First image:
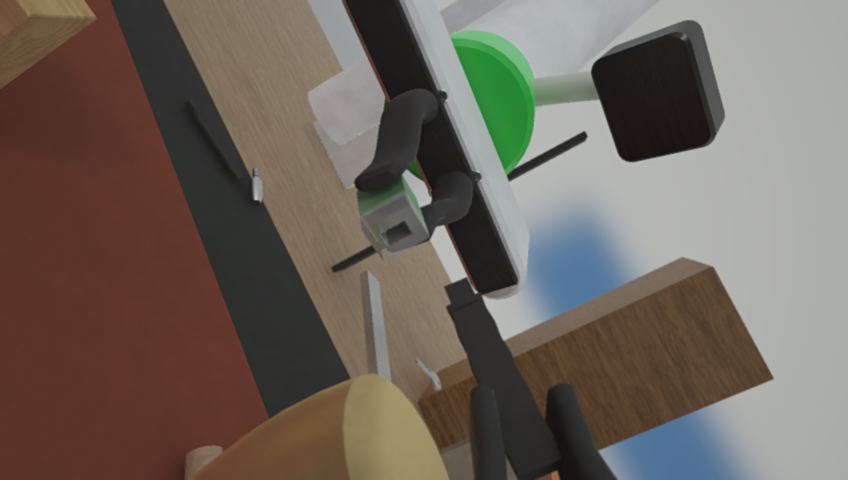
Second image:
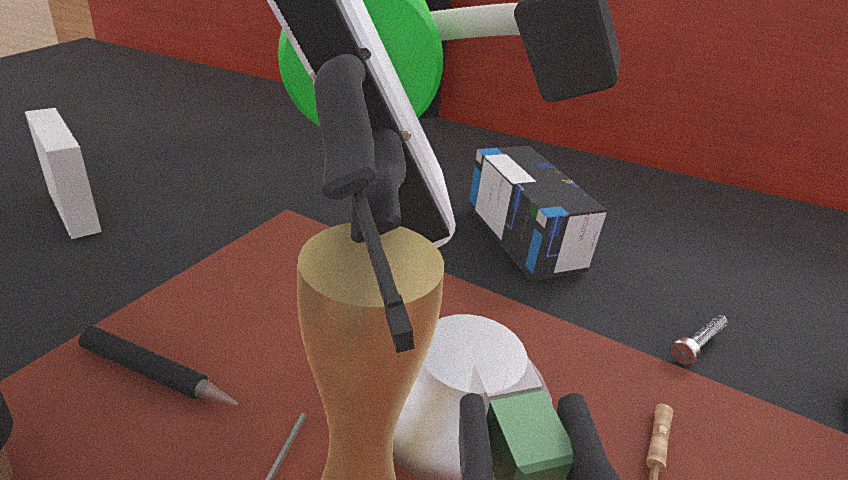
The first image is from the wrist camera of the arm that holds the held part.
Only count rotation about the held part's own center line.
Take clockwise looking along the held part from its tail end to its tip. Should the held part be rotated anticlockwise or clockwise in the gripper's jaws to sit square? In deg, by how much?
clockwise, 18°
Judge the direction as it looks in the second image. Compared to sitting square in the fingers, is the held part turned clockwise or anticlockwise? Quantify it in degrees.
clockwise, 18°
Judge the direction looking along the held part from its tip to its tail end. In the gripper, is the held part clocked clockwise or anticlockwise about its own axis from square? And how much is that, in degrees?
clockwise, 18°
